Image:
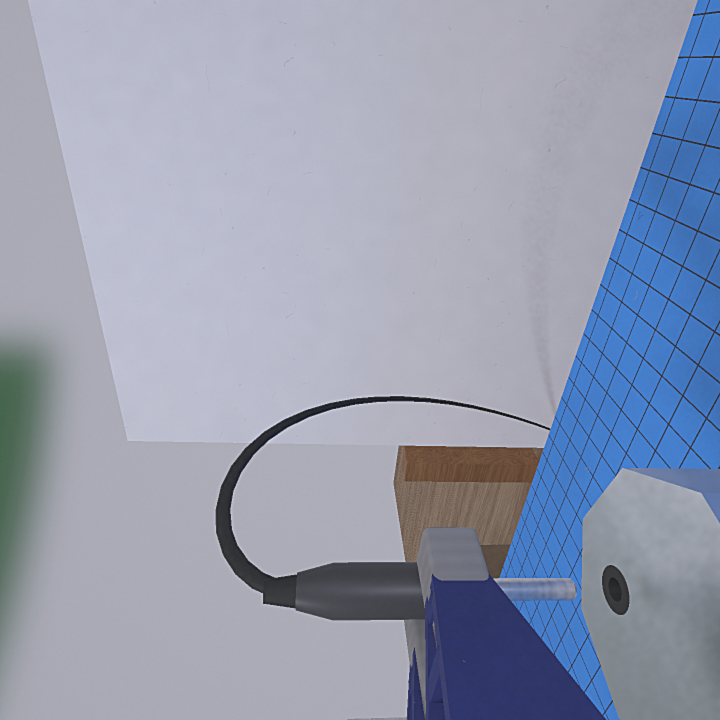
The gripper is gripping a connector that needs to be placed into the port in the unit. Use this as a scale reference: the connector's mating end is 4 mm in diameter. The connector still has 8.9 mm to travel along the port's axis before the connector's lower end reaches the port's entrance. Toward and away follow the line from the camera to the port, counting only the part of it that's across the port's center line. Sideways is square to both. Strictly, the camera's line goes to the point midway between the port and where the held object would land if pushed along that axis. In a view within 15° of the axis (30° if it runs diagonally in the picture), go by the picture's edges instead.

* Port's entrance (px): (615, 589)
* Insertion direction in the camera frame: [1.00, 0.03, 0.08]
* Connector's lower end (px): (573, 588)
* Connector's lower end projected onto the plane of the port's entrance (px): (616, 588)
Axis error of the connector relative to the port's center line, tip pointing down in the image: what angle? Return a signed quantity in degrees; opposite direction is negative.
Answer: 0
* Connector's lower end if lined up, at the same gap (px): (572, 589)
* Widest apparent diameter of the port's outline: 25 px
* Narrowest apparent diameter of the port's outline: 12 px
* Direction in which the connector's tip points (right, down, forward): [1.00, 0.03, 0.08]
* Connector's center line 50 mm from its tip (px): (317, 591)
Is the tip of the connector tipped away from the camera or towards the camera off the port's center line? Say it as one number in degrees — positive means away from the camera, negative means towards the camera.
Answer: 0
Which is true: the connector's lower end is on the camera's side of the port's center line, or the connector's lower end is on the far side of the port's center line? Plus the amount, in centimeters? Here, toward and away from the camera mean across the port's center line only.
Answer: Camera's side, 0.05 cm
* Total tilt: 0°
